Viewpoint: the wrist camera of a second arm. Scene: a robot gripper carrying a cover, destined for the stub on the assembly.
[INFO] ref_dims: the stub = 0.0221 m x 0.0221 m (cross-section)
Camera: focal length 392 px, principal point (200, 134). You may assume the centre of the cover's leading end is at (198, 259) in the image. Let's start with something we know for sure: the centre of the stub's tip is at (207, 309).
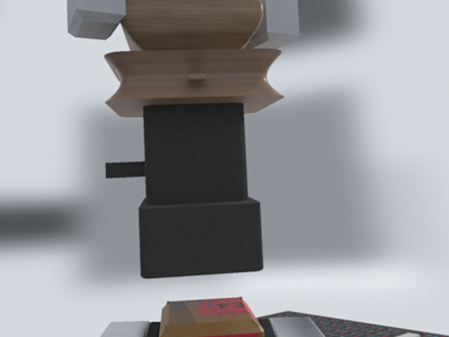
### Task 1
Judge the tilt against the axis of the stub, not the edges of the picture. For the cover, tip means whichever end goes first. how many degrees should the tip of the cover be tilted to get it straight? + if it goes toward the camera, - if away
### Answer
+5°
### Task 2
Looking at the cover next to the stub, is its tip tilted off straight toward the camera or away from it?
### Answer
Its tip is tilted off away from the camera.
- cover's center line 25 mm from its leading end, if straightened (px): (194, 161)
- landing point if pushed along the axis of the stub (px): (200, 302)
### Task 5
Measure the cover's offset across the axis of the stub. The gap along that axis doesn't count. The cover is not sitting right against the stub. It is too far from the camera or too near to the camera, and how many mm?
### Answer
Too far from the camera, by 6.3 mm.
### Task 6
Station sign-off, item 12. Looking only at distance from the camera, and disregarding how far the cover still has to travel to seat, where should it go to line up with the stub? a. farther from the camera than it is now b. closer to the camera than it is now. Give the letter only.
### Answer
b
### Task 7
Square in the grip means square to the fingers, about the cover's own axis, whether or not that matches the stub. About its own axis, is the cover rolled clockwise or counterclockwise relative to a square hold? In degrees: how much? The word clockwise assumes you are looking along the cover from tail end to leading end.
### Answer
clockwise, 20°
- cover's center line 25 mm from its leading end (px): (194, 161)
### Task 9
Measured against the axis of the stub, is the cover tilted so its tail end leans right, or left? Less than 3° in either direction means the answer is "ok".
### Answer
ok
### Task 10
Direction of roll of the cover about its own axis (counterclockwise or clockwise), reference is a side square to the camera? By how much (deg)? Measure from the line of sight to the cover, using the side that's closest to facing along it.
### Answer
counterclockwise, 4°
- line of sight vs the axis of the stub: 74°
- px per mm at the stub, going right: 4.3
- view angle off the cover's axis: 76°
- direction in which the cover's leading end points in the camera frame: [0.04, 1.00, -0.06]
